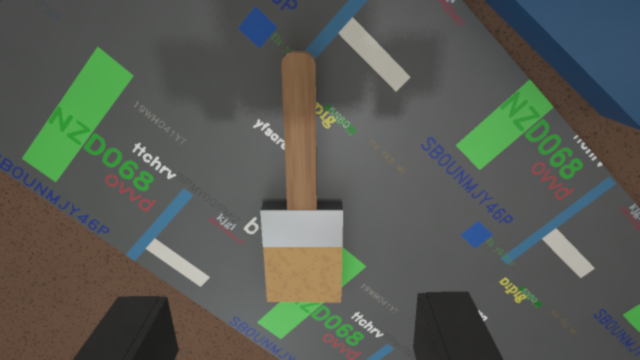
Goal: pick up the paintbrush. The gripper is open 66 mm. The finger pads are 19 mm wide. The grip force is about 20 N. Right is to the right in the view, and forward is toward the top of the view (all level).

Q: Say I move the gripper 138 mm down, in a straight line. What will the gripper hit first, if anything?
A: Nothing

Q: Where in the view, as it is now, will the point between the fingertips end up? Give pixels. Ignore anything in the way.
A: [310, 154]

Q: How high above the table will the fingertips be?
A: 8 mm
